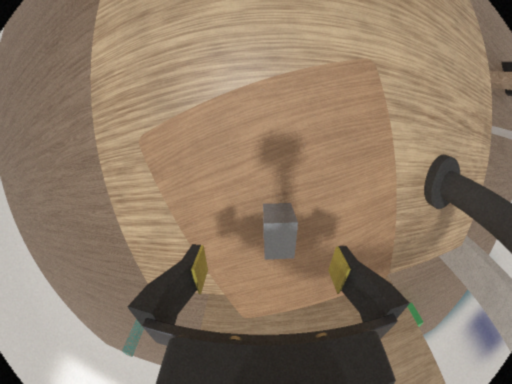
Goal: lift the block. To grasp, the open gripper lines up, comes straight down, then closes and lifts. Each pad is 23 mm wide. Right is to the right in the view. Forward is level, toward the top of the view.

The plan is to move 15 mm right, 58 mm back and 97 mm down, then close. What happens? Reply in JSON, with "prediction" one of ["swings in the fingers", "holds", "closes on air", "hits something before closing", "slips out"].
{"prediction": "holds"}

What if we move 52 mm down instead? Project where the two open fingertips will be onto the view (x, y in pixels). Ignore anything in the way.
(219, 220) and (314, 221)

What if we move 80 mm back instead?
(220, 316) and (310, 316)

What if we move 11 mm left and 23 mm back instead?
(196, 278) and (311, 281)
